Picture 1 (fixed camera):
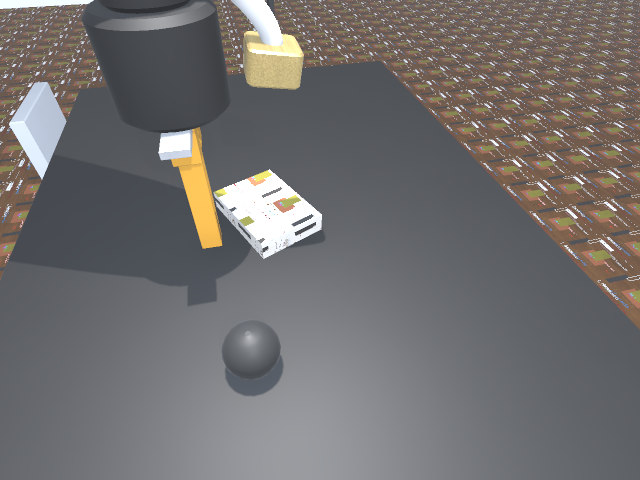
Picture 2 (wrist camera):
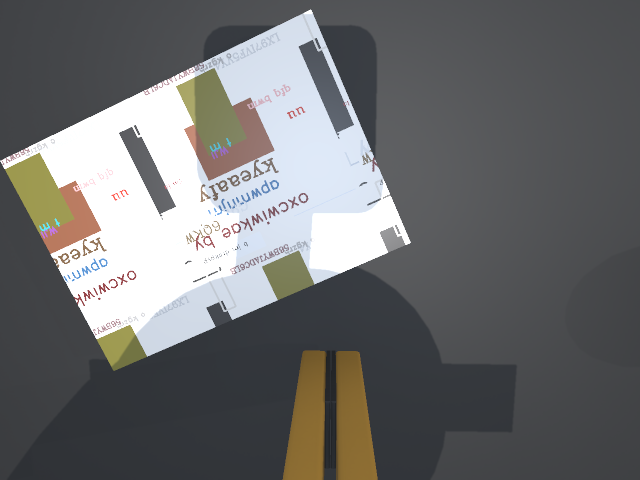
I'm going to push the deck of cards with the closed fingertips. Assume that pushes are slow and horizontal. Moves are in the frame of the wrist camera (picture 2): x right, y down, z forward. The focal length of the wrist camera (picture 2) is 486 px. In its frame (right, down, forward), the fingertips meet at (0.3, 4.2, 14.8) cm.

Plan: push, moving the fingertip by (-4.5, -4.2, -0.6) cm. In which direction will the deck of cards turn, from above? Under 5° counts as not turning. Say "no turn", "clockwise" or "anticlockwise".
clockwise
